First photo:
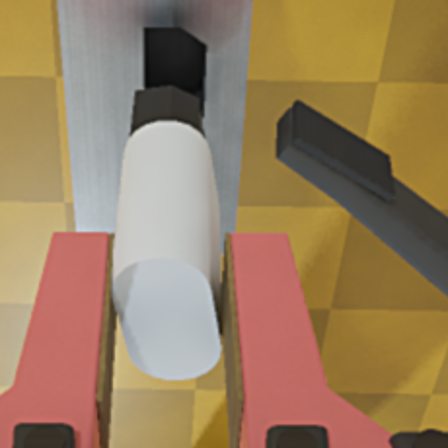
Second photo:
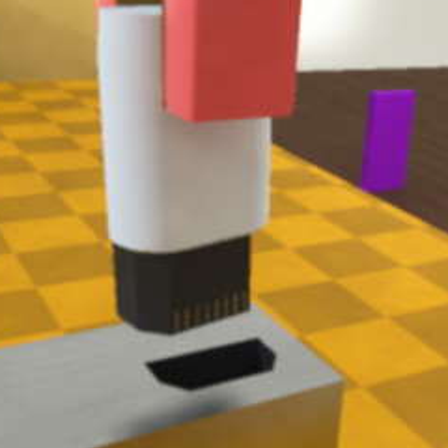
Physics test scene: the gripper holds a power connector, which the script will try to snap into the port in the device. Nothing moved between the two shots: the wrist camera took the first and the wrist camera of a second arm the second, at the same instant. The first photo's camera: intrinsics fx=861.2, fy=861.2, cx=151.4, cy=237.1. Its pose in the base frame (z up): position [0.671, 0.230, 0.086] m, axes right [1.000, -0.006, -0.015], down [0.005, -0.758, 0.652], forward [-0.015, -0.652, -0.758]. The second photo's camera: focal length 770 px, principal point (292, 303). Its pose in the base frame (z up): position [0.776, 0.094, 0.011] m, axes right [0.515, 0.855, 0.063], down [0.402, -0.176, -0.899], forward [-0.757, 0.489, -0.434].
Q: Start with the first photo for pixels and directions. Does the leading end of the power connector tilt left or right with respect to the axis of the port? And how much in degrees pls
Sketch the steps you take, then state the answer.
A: Leading end at (174, 136)
30 mm back along its center line: (170, 245)
If it were straight, that would be at (175, 244)
The difference has a component of 5.1 px left
At about 6.38 px/mm, that's 5.1 / 6.38 = 0.8 mm
Its rear end leans asin(0.8 / 30) = 2° that way, so its leading end points right
Answer: 2° right
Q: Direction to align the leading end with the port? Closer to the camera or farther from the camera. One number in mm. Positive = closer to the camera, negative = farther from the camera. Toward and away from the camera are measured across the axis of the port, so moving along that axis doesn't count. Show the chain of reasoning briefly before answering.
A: The first photo: leading end at (174, 136), port at (174, 82)
The second photo: leading end at (192, 311), port at (217, 364)
Let g be the gap along the axis, d the offset away from the first photo's camera, and s the offset to the right in the first photo
s ≈ 0.0 mm
In the first photo it looks 9.8 mm out along the axis: 0.51 g + 0.86 d = 9.8
In the second photo it looks 8.6 mm out along the axis: 0.86 g - 0.24 d - 0.45 s = 8.6
Solving: g = 11.3 mm, d = 4.7 mm
Answer: 4.7
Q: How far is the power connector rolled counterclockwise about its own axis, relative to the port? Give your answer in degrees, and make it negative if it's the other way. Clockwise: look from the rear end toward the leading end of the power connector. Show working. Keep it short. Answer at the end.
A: Across its leading end, its midline runs from (145, 140) to (204, 133)
Matched to the port, that would run from (144, 136) to (205, 137)
So it's rolled about 9° counterclockwise
Answer: 9
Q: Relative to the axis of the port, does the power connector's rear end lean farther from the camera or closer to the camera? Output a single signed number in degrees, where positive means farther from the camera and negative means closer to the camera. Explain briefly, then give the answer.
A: If it were straight, the power connector would be seen about 34° from end-on
It's seen about 35° from end-on
Its rear end leans 35 - 34 = 1° farther from the camera, so its leading end points closer to the camera
Answer: 1
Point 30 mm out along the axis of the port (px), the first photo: (175, 177)
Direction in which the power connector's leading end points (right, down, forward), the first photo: [0.04, -0.66, 0.75]
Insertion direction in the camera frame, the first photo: [0.01, -0.65, 0.76]
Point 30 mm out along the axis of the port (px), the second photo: (221, 199)
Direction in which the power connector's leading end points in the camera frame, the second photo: [-0.04, 0.91, 0.42]
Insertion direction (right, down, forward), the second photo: [-0.06, 0.90, 0.43]
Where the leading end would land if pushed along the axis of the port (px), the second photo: (192, 370)
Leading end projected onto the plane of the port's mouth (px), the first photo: (174, 103)
